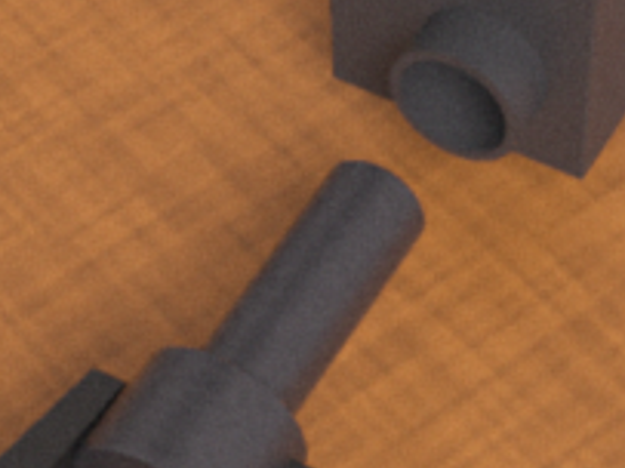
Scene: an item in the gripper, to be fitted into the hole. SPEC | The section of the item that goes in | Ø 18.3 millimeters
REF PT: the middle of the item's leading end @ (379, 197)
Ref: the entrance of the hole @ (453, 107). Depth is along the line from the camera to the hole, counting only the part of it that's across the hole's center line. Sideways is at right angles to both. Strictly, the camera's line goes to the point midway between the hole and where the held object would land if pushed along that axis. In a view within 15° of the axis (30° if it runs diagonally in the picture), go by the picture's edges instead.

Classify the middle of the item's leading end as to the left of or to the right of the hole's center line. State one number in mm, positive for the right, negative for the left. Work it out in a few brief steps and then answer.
Leading end at (379, 197), hole at (453, 107)
Gap along the axis ≈ 23.2 mm
Pushed straight in, it lands at (447, 101)
Its miss has a component of 7.8 px to the left
Scale that way ≈ 6.03 px/mm
Offset = 7.8 / 6.03 = 1.3 mm
=> -1.3
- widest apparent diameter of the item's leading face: 99 px
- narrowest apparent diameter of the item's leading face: 55 px
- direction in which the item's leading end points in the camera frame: [0.49, -0.75, 0.45]
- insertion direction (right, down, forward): [0.49, -0.75, 0.45]
